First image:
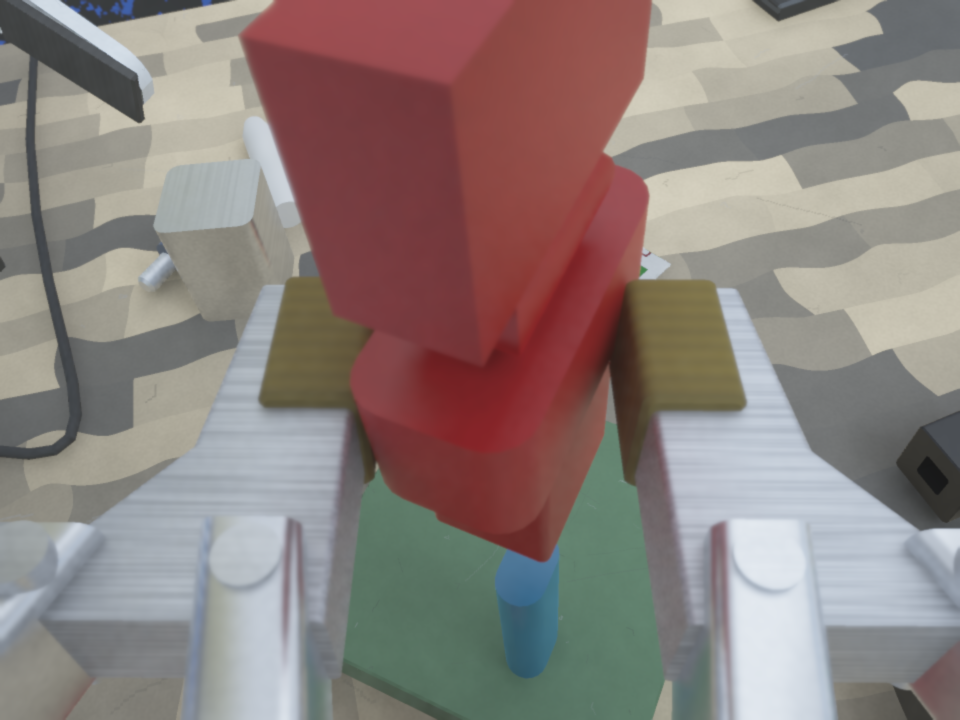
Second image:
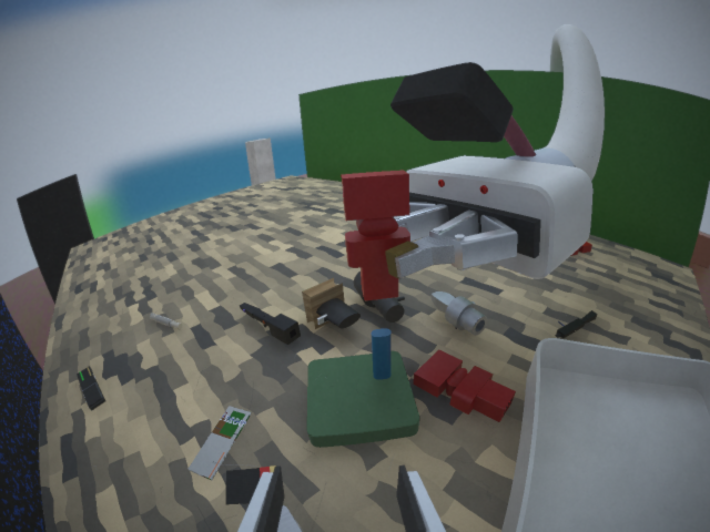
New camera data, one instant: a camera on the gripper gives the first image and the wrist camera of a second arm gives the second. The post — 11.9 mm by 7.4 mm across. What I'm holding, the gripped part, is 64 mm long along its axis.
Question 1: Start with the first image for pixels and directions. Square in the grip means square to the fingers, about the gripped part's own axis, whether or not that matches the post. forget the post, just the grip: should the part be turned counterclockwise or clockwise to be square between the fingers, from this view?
counterclockwise
